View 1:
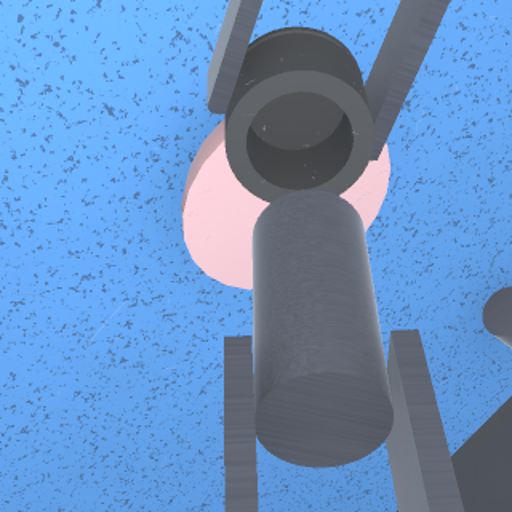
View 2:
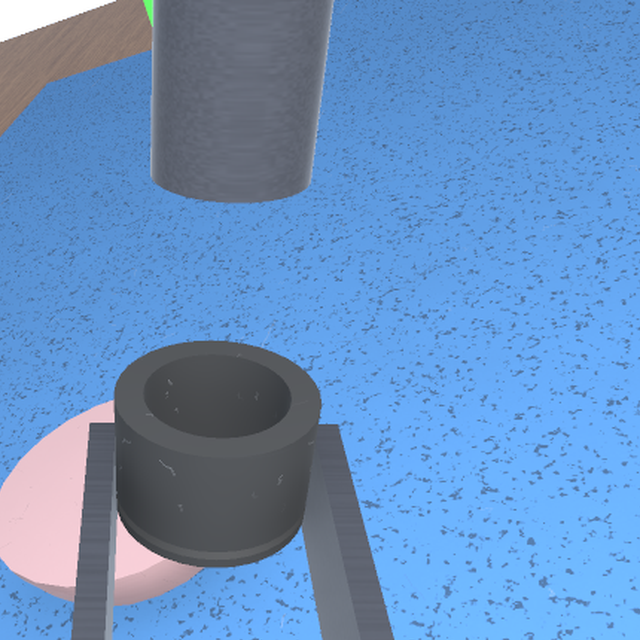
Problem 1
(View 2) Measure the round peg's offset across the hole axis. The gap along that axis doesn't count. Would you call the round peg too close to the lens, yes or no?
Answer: No

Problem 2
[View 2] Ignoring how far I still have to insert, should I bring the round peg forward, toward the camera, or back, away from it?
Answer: I should bring it forward.

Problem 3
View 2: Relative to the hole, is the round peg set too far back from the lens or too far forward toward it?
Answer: Too far back from the lens, 1.4 mm.

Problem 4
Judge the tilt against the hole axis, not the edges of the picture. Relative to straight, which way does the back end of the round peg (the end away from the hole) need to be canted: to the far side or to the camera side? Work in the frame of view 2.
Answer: Camera side

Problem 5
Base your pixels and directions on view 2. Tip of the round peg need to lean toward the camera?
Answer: No
